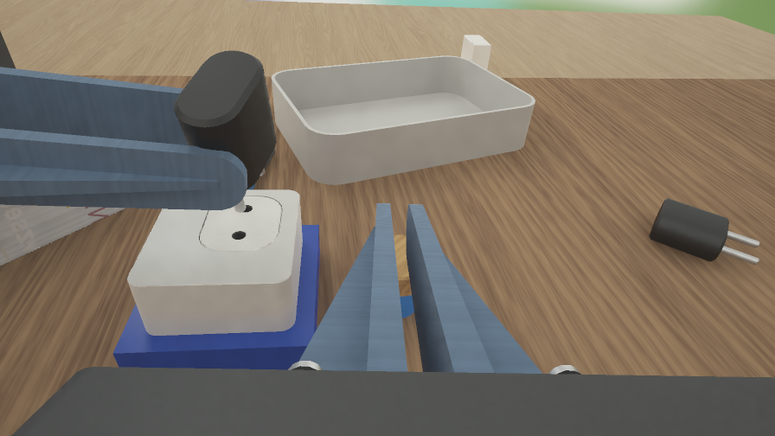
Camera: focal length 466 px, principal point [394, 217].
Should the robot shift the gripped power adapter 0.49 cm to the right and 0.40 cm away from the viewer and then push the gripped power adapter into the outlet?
No. That move goes the wrong way. Tilt the gripped power adapter's upper end 5 degrees to the right and 19 degrees away from the viewer, pivoting on its lower end. Twist it 18 degrees anticlockwise, as seen from its upper end. Move the gripped power adapter 0.49 cm to the left and 0.40 cm away from the viewer. Then slide it straight in.
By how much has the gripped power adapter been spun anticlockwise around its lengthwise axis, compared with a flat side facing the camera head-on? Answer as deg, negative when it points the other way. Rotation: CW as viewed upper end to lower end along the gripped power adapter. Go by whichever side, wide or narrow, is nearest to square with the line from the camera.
-36
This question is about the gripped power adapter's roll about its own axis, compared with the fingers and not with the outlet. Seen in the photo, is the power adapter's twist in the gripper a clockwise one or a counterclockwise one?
It's a clockwise twist.
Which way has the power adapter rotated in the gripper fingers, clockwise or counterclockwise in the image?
Clockwise
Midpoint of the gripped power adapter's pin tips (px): [250, 190]
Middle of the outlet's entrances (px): [242, 221]
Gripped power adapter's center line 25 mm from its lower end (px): [238, 148]
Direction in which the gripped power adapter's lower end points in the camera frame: [-0.08, 0.56, 0.83]
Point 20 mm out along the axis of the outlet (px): [236, 182]
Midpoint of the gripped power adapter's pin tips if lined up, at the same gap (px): [237, 186]
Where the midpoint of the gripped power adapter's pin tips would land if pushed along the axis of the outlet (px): [255, 225]
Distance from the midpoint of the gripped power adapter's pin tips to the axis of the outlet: 0.63 cm
